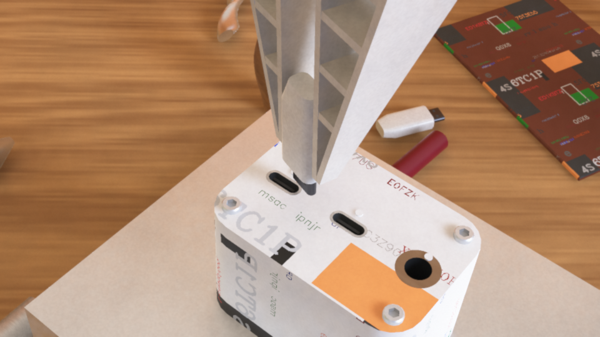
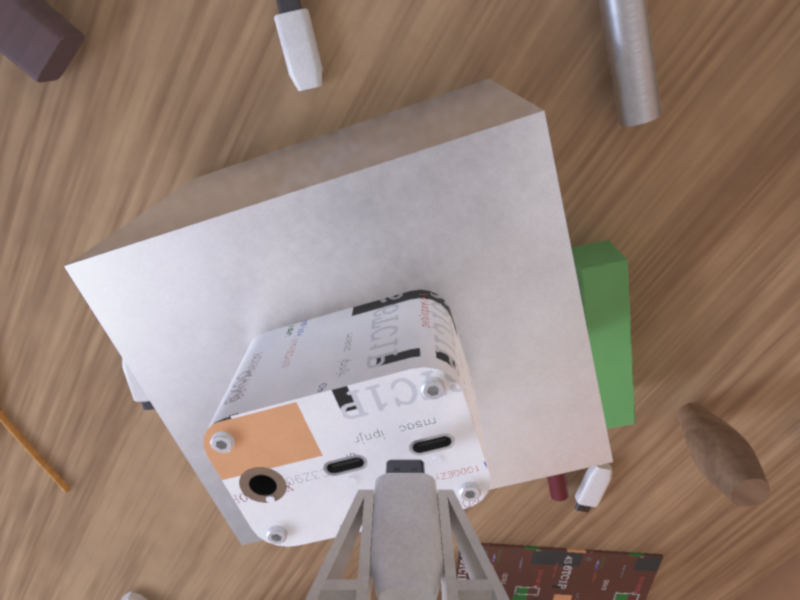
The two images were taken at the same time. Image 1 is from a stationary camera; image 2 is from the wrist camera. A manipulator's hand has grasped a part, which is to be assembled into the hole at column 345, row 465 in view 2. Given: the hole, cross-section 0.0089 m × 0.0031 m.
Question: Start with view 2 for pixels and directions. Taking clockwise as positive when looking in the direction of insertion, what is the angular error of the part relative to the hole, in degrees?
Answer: 18°

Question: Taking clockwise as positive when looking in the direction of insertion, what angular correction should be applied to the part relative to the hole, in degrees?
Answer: -18°

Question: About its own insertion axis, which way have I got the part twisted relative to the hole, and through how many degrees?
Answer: Clockwise, through 18 degrees.

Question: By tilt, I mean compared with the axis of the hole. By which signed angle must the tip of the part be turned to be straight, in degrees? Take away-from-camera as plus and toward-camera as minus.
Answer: -3°

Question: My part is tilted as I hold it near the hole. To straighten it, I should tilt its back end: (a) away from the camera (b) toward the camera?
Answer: a

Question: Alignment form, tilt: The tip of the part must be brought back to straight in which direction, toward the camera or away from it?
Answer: The tip must be brought back 3° toward the camera.

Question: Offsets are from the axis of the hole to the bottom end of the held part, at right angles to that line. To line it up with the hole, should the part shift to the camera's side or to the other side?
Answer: the other side

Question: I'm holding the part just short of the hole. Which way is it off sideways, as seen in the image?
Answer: Right.

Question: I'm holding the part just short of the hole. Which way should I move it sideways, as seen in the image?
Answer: Left.
